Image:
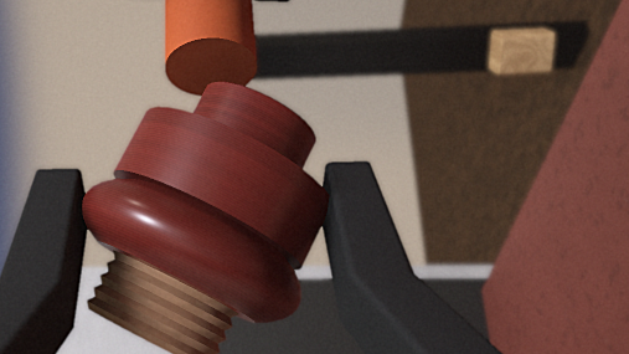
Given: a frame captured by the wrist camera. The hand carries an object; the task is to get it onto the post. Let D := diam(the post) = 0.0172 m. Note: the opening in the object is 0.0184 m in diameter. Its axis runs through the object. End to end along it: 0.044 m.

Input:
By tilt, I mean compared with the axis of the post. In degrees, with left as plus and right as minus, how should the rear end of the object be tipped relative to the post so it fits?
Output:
-29°

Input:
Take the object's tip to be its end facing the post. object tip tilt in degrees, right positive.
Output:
29

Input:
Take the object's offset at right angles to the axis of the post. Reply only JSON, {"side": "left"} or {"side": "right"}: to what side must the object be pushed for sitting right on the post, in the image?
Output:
{"side": "left"}

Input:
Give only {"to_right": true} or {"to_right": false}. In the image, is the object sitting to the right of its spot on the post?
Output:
{"to_right": true}

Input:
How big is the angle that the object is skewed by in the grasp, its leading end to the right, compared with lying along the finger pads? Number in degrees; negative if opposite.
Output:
28

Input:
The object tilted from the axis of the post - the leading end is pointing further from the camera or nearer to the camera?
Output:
Nearer

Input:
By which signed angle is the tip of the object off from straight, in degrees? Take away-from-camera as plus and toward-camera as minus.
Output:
-15°

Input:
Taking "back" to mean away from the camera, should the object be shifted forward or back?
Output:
back
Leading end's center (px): (261, 114)
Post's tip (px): (210, 69)
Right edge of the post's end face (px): (257, 66)
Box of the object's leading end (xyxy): [206, 80, 317, 145]
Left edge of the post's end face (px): (165, 71)
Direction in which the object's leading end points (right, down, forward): [0.45, -0.88, 0.16]
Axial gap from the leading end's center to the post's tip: 12 mm
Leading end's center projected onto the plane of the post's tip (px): (257, 62)
